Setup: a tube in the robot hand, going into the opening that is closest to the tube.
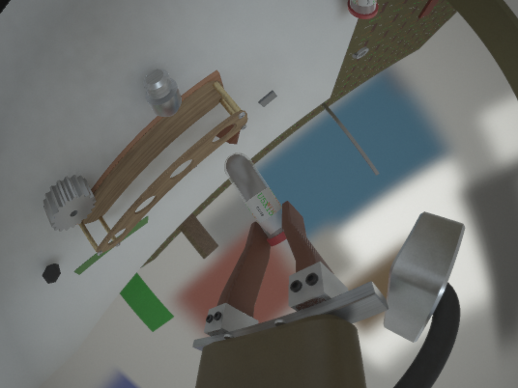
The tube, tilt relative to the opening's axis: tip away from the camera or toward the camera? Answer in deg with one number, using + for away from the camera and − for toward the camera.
5
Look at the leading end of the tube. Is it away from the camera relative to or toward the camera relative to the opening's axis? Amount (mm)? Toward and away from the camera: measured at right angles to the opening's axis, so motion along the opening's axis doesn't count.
Unclear from this view: somewhere between 5 mm toward and 7 mm away. A closer look or another angle would help.
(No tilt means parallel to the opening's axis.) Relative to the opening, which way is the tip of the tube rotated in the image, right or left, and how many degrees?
Right, 5 degrees
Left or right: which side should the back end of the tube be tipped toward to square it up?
Right
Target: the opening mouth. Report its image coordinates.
[224, 133]
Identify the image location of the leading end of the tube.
[230, 155]
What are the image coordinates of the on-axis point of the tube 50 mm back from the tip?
[266, 209]
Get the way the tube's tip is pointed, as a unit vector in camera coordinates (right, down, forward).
[-0.55, -0.83, -0.11]
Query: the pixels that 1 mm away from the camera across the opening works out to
0.4
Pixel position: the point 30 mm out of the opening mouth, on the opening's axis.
[247, 163]
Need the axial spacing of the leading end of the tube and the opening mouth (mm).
17 mm
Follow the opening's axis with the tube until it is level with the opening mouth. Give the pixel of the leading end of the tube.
[218, 139]
